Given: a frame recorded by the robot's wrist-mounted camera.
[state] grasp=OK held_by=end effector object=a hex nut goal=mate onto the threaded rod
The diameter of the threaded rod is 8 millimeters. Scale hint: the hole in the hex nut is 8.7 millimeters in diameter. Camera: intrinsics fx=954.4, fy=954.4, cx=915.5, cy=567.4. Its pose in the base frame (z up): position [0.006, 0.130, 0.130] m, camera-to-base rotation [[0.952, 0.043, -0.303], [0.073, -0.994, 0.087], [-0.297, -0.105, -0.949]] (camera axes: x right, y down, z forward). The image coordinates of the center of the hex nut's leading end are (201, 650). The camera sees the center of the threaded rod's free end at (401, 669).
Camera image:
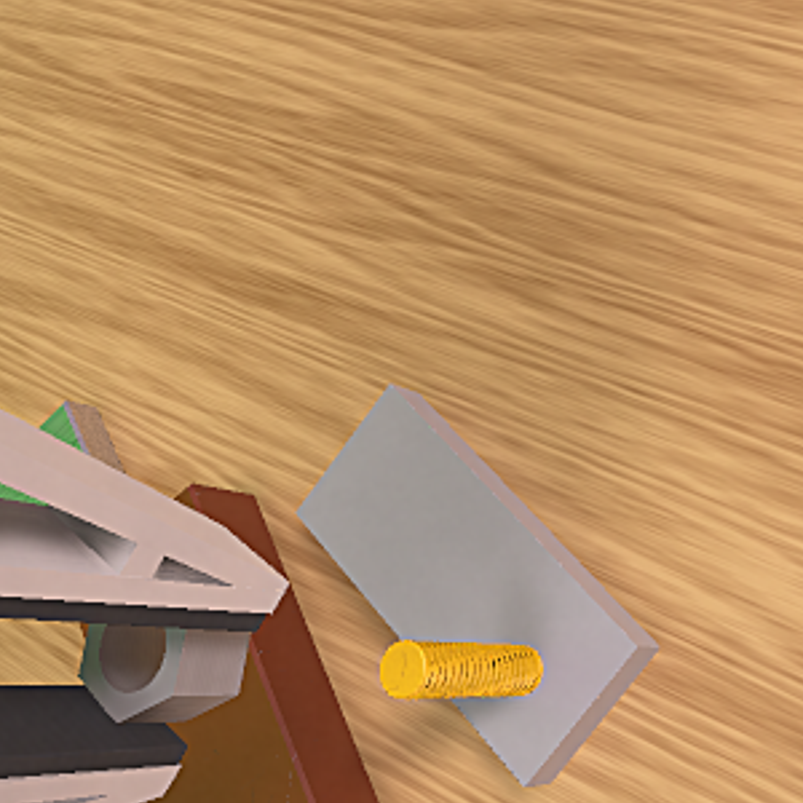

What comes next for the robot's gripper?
Shift the hex nut 1.9 mm toward the bottom of the picture and 2.0 mm away from the viewer. Then push it straight on.

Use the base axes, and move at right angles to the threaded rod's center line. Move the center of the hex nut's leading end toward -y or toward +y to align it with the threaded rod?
-y

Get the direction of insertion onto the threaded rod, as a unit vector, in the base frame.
[0.00, 0.00, -1.00]

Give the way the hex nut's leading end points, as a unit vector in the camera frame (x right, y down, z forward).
[0.27, 0.12, 0.95]

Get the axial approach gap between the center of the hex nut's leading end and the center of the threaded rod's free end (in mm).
27.7

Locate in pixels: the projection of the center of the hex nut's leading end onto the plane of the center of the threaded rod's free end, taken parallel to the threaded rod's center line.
(414, 655)

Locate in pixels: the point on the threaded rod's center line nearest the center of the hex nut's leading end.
(186, 668)
